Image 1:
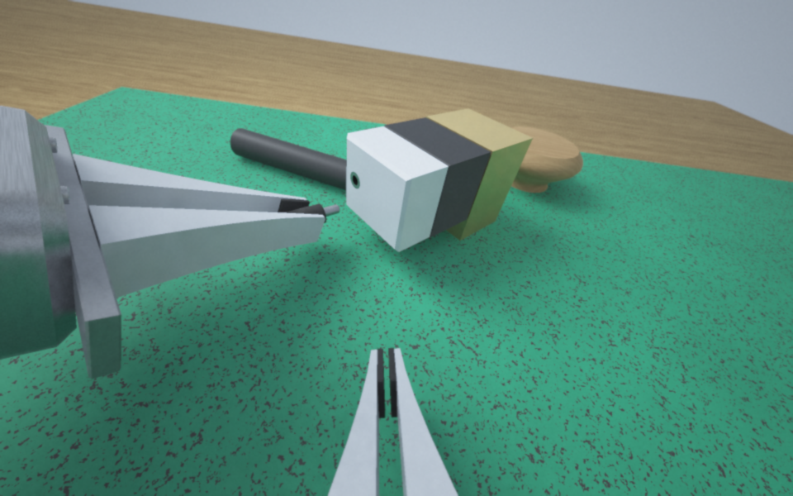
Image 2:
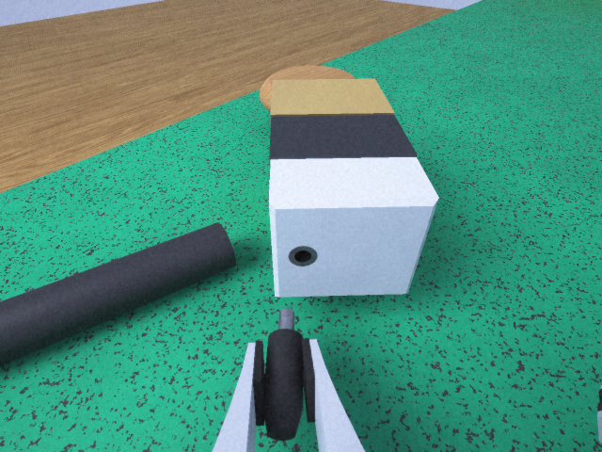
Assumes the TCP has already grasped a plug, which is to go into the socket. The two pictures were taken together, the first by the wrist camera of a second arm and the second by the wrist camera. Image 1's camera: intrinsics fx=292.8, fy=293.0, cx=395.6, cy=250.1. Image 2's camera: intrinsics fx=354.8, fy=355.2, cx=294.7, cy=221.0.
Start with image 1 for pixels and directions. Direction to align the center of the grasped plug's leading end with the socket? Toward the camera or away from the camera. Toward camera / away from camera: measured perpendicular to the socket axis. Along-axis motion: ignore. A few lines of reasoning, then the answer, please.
Image 1: tip at (338, 208), socket at (355, 180)
Image 2: tip at (286, 311), socket at (302, 256)
Let g be the gap along the axis, d the offset away from image 1's camera, and s the offset downward in image 1
s ≈ 12.3 mm
In image 1 it looks 14.7 mm out along the axis: 0.87 g + 0.49 d - 0.02 s = 14.7
In image 2 it looks -6.9 mm across the axis (right is positive): -0.82 d + 0.58 s = -6.9
Solving: g = 7.5 mm, d = 17.1 mm
=> Toward
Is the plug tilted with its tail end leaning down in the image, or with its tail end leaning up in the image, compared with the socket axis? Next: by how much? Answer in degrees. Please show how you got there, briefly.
Tip at (338, 208)
10 mm back along its center line: (323, 212)
If it were straight, that would be at (323, 213)
The difference has a component of 0.8 px up in the image
At about 1.74 px/mm, that's 0.8 / 1.74 = 0.5 mm
Its tail end leans asin(0.5 / 10) = 3° that way, so its tip points down in the image
=> Up, 3°
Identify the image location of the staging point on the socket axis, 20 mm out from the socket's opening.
(323, 189)
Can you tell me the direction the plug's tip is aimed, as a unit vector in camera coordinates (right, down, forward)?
[0.79, -0.33, 0.52]
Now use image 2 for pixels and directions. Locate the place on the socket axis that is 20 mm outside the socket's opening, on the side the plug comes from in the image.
(306, 305)
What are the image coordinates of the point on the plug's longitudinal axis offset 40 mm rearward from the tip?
(281, 434)
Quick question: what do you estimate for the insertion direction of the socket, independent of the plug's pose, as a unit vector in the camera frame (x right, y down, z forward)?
[-0.03, -0.65, 0.76]
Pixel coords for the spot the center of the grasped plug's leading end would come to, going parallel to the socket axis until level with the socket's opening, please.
(286, 294)
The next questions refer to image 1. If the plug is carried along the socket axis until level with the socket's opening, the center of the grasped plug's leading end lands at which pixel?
(348, 204)
